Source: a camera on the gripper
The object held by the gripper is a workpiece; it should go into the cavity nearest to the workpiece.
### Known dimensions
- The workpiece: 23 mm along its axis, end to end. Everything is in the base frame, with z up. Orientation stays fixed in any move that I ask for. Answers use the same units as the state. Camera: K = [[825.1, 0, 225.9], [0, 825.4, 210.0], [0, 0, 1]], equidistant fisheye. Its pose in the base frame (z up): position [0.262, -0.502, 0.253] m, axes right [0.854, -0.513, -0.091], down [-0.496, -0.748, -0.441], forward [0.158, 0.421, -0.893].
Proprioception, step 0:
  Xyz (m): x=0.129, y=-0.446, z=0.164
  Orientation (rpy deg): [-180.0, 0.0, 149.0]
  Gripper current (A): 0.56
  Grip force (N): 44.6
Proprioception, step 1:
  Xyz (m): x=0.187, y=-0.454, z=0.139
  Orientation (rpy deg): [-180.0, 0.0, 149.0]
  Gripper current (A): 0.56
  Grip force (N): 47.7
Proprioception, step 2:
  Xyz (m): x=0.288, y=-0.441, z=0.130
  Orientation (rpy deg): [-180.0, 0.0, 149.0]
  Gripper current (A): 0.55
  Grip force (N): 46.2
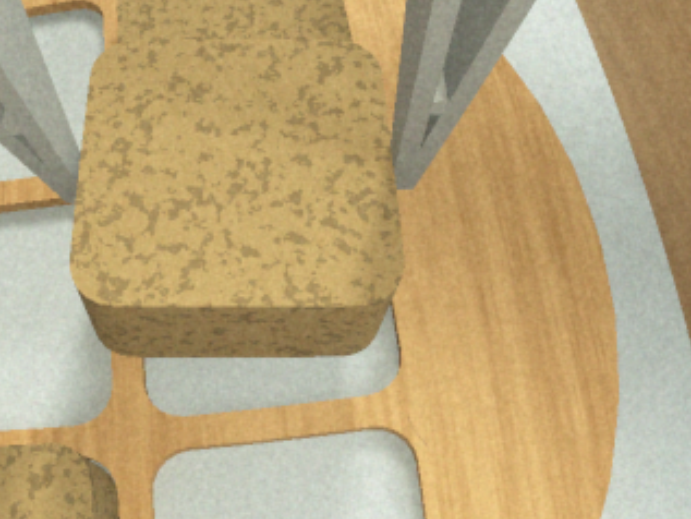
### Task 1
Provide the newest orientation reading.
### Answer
[-180.0, 0.0, 149.0]
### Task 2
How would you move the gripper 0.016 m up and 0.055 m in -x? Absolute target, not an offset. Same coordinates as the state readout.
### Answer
x=0.233, y=-0.441, z=0.146
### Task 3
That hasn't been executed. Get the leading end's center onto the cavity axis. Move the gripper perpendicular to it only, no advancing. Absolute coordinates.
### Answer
x=0.290, y=-0.445, z=0.130
